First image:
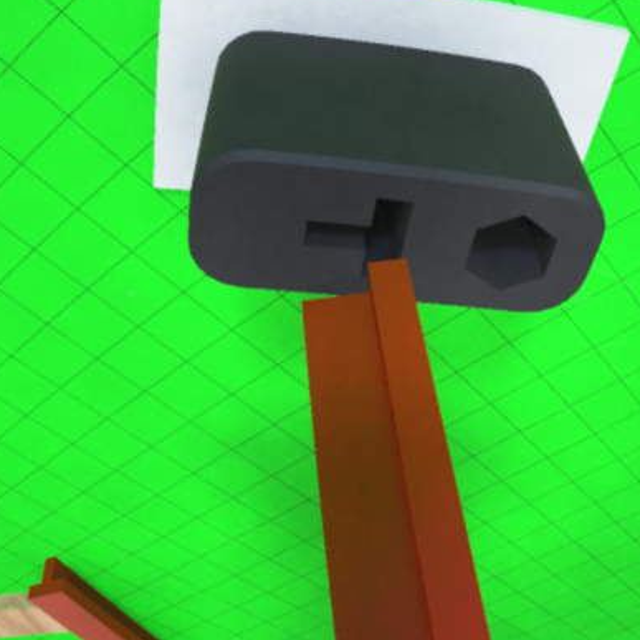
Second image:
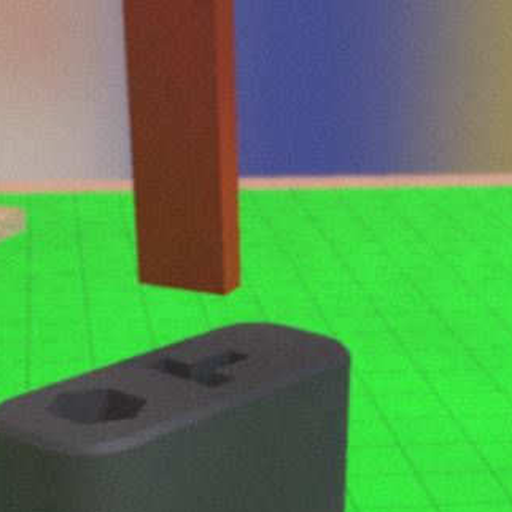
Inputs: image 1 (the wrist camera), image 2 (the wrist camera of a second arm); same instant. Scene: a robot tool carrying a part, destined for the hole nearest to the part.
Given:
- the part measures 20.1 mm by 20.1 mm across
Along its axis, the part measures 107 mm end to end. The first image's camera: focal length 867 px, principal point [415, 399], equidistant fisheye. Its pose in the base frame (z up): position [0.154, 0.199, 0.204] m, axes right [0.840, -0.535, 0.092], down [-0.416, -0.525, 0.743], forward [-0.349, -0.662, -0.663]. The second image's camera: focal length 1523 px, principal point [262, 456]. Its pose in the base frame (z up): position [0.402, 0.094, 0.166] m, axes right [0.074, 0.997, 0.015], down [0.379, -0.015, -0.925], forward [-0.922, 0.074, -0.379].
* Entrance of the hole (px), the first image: [355, 237]
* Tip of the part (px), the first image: [355, 305]
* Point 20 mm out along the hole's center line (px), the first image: [359, 302]
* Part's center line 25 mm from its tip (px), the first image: [370, 404]
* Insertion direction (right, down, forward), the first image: [-0.09, -0.74, 0.66]
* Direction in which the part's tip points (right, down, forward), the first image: [-0.15, -0.74, 0.65]
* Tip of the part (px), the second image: [204, 275]
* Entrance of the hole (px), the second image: [209, 364]
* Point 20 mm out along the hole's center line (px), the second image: [210, 272]
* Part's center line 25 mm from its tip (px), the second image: [200, 156]
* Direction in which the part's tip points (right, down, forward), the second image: [0.02, 0.91, 0.42]
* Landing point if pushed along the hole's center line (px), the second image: [204, 362]
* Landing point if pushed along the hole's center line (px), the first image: [351, 244]
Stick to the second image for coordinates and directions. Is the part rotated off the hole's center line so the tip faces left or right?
Right
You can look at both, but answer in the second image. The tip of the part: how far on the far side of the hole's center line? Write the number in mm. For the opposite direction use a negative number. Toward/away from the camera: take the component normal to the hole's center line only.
1.5
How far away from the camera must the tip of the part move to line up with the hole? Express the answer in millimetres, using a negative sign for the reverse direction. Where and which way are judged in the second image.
-1.5
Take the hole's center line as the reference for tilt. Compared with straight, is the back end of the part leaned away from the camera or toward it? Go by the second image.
Toward the camera
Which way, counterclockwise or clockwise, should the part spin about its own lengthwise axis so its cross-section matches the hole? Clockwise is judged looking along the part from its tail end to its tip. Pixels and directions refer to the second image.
Clockwise
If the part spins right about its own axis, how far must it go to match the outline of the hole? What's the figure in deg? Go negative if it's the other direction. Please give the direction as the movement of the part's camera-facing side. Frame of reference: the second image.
-12.9
